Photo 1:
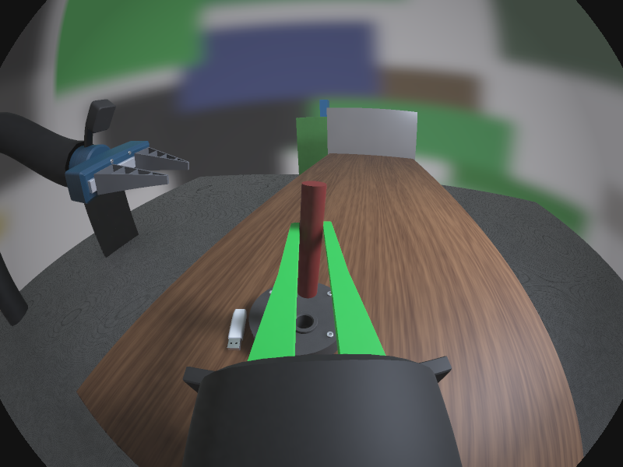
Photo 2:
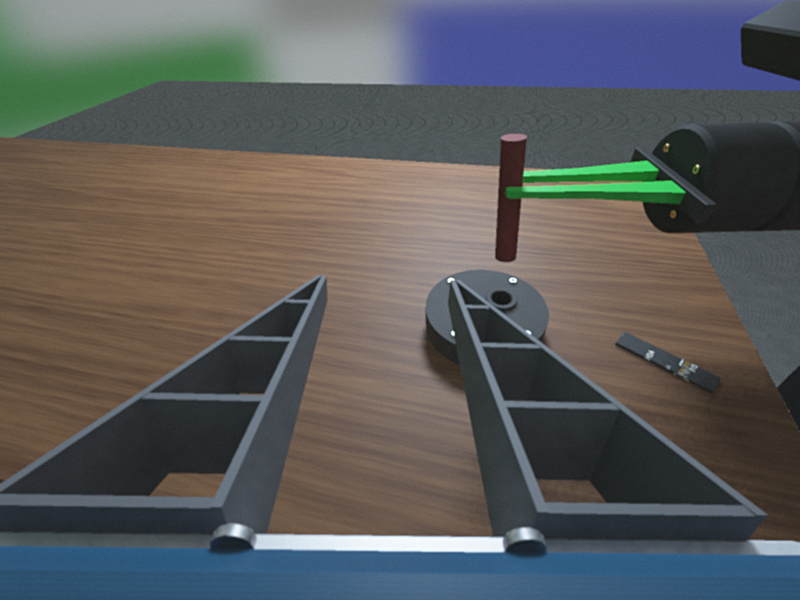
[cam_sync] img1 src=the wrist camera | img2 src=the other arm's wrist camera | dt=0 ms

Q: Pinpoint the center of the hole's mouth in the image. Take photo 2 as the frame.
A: (501, 297)
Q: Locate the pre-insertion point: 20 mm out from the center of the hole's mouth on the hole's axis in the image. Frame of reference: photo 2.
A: (504, 278)
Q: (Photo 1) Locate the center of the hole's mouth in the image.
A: (303, 321)
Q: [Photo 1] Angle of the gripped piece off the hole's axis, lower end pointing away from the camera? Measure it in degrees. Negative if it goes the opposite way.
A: -3
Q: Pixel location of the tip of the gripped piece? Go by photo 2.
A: (505, 257)
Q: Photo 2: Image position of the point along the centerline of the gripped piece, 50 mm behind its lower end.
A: (510, 192)
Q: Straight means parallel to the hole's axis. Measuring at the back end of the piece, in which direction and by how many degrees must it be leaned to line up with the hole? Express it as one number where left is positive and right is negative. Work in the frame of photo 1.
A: +6°
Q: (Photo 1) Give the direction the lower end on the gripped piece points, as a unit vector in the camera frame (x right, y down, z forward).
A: [-0.06, 0.90, 0.43]
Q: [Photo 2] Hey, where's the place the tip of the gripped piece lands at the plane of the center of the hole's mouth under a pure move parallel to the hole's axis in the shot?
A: (499, 293)
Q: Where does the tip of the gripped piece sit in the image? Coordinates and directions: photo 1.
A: (307, 291)
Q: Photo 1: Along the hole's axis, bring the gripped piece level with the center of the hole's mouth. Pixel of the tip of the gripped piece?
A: (309, 320)
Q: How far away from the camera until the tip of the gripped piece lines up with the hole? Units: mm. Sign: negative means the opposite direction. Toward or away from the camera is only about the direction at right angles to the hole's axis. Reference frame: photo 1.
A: -0.3
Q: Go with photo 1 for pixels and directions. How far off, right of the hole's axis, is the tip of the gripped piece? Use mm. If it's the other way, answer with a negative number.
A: 4.8
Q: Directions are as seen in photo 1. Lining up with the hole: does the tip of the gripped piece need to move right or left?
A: left
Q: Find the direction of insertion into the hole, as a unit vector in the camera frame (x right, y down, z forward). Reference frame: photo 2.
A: [0.05, 0.74, 0.67]
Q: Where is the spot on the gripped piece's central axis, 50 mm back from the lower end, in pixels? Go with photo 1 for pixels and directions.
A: (310, 235)
